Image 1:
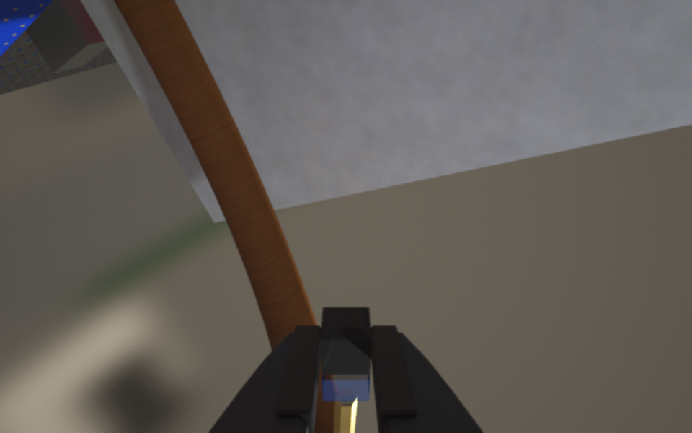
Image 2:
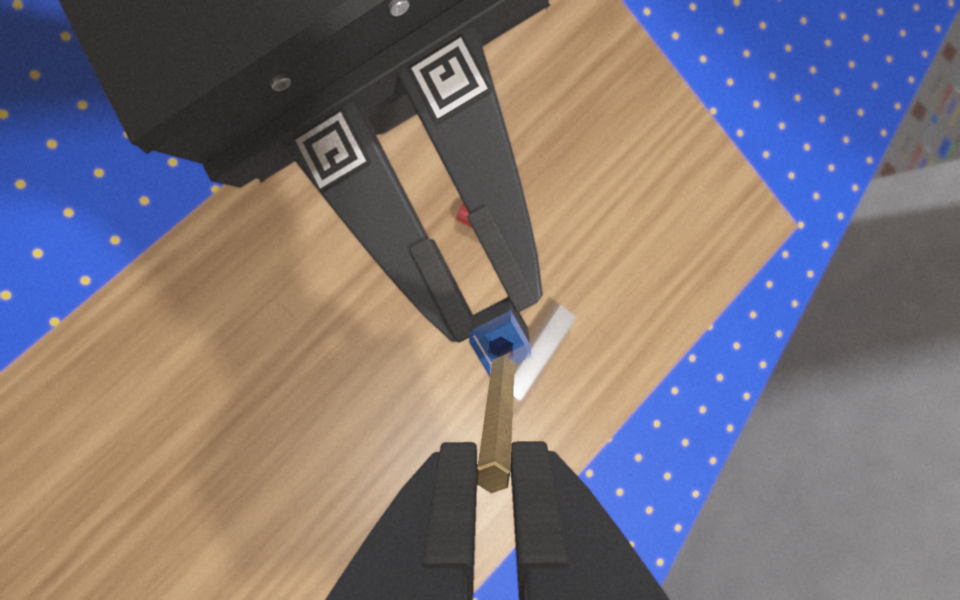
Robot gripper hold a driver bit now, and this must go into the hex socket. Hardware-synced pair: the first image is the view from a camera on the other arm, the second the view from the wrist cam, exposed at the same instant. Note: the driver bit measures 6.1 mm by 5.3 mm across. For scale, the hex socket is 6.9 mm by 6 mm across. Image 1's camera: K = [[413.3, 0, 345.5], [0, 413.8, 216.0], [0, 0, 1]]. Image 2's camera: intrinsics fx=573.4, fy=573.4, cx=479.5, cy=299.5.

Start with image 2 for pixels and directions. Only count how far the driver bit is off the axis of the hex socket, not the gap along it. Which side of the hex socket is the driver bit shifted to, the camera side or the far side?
The far side, 1.2 mm.

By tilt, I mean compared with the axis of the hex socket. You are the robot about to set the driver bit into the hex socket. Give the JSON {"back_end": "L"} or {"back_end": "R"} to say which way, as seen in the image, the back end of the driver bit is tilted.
{"back_end": "L"}

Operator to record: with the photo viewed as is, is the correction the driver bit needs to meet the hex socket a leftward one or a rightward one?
Leftward

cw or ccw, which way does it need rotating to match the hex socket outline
ccw
